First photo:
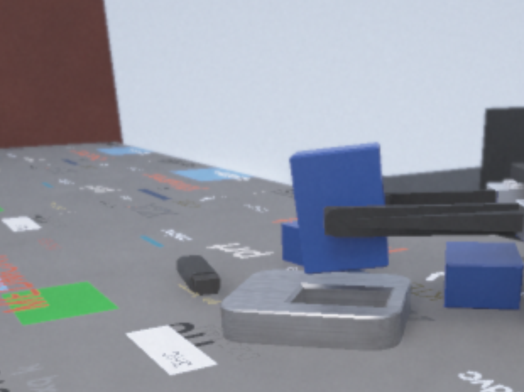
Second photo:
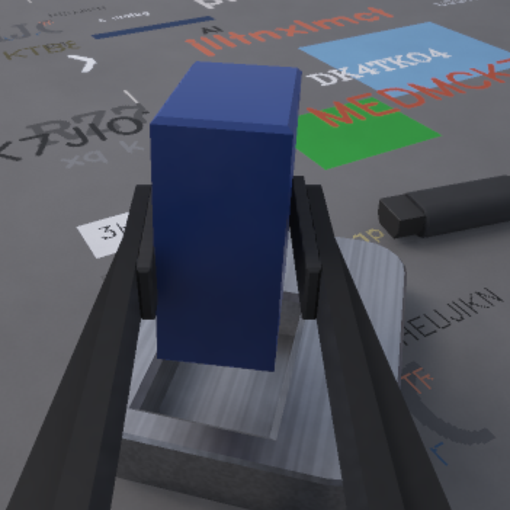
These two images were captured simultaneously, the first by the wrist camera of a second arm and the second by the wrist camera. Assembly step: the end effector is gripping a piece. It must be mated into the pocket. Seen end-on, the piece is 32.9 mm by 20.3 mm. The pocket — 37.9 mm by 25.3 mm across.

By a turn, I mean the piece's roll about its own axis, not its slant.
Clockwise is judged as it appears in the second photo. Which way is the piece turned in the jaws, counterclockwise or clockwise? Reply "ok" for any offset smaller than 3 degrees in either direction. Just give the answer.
clockwise
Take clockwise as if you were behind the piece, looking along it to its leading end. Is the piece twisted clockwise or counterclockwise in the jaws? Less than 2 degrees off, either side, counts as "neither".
clockwise
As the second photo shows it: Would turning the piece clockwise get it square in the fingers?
no
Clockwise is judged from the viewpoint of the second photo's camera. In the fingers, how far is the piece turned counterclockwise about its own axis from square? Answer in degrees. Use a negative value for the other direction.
-8
